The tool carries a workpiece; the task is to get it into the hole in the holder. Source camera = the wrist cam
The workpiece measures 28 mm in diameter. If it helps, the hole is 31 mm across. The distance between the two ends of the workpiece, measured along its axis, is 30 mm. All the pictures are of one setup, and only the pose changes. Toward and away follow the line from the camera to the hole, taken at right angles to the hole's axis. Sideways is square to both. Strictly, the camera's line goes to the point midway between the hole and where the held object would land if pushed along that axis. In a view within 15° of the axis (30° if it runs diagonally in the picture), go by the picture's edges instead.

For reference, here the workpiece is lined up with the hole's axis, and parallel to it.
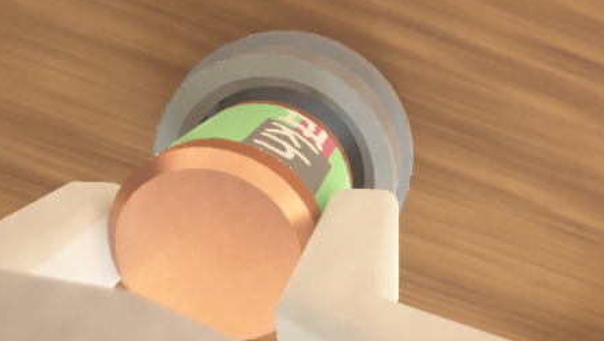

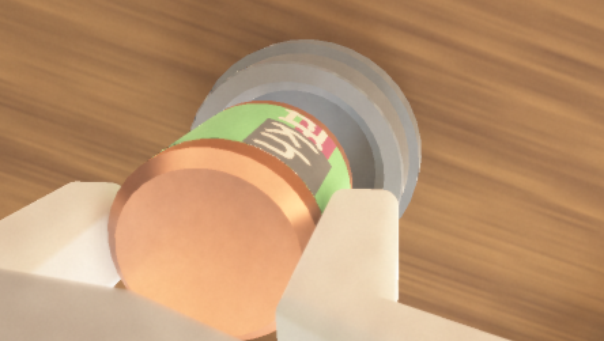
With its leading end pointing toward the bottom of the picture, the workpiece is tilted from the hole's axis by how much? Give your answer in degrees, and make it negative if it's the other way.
0
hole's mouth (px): (293, 171)
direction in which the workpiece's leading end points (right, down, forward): [0.04, -0.34, 0.94]
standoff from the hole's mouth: 12.0 mm

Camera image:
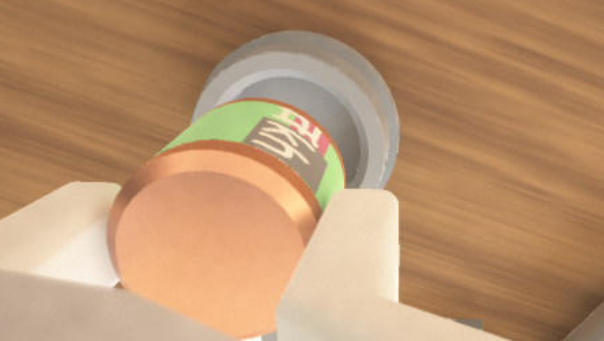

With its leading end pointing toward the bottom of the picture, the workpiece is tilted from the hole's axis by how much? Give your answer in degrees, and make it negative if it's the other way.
0
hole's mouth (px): (287, 149)
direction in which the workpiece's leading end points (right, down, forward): [-0.02, -0.36, 0.93]
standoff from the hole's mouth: 27.4 mm

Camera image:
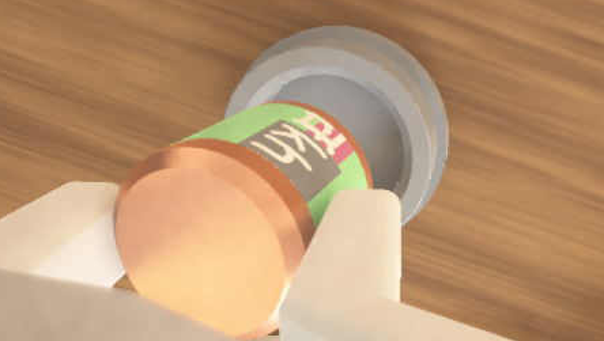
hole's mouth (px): (324, 154)
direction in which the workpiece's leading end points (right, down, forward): [0.23, -0.34, 0.91]
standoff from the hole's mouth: 16.3 mm

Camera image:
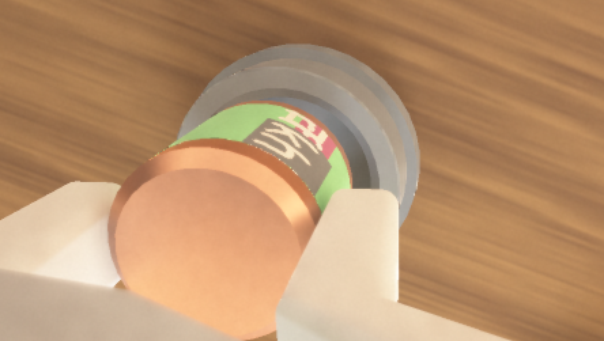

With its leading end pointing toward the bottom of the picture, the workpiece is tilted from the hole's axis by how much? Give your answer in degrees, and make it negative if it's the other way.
0
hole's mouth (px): (284, 182)
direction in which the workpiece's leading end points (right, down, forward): [0.04, -0.34, 0.94]
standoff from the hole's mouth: 5.7 mm

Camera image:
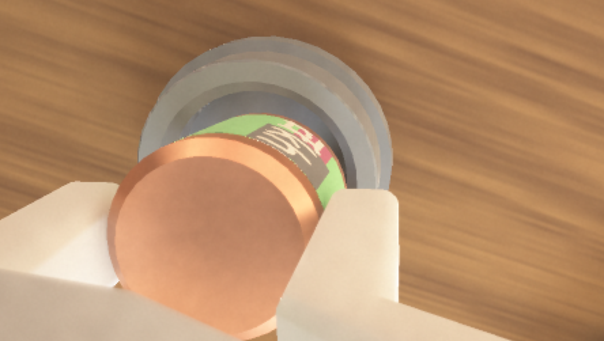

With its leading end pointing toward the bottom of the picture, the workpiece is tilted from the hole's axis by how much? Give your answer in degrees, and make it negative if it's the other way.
7
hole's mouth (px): (258, 179)
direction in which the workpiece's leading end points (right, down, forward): [-0.01, -0.22, 0.98]
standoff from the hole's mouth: 2.8 mm

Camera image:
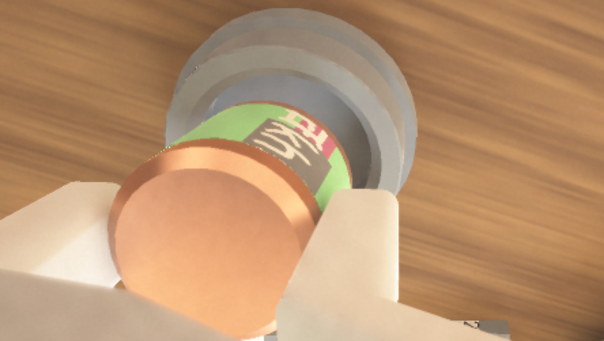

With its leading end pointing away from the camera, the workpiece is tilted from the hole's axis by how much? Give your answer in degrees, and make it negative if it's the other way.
10
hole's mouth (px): (283, 160)
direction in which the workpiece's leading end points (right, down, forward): [0.04, -0.34, 0.94]
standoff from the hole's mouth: 4.8 mm

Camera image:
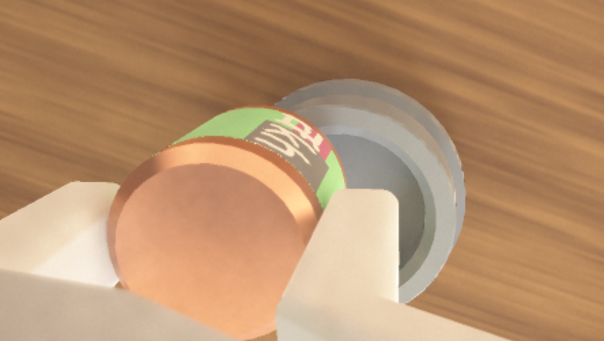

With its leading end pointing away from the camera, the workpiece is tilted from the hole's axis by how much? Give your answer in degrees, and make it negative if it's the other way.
2
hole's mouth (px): (340, 218)
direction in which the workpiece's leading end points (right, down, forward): [-0.01, -0.29, 0.96]
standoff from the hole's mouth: 4.1 mm
